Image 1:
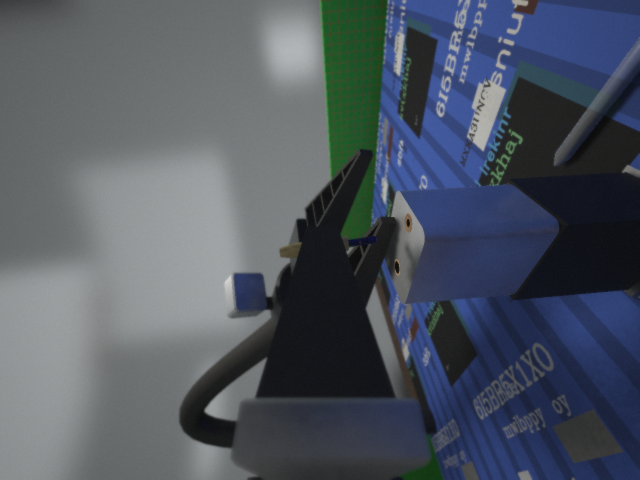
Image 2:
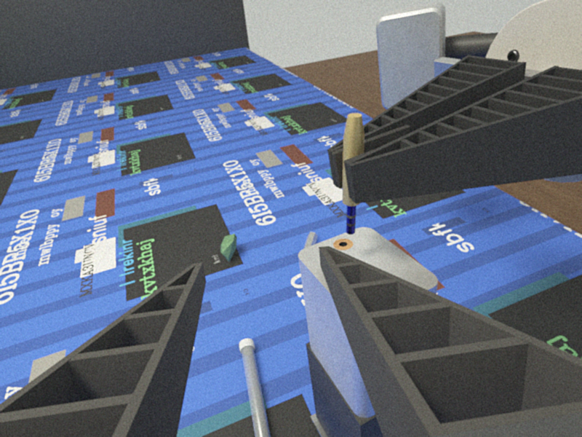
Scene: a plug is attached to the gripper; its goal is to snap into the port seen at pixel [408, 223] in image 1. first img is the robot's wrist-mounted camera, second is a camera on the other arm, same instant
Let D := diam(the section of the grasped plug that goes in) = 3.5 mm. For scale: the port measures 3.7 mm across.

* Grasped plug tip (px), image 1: (376, 239)
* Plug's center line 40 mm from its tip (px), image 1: (292, 251)
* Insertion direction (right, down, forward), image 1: [1.00, -0.07, 0.07]
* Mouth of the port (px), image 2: (343, 244)
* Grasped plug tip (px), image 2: (350, 233)
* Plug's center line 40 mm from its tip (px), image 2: (354, 132)
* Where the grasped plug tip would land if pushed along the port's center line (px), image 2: (351, 259)
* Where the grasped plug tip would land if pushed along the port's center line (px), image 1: (401, 237)
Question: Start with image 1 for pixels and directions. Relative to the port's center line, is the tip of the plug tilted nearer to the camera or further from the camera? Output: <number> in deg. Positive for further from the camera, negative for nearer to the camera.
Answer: 1
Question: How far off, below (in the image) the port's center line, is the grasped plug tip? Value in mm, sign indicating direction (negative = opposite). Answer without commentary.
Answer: 6
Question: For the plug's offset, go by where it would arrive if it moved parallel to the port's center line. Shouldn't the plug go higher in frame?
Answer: Yes
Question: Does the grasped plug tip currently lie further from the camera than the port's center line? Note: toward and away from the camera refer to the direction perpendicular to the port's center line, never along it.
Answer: Yes
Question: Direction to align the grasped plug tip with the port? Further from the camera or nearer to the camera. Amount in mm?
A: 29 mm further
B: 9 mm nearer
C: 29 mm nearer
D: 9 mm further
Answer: B
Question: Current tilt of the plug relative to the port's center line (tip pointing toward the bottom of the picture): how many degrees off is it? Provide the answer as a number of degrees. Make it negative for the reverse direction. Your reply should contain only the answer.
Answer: -4
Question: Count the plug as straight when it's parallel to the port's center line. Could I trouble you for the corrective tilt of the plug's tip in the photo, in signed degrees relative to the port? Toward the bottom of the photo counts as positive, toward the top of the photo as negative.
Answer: +4°
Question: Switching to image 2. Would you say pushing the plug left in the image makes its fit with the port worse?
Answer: No
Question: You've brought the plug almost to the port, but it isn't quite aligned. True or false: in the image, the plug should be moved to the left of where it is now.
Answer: True
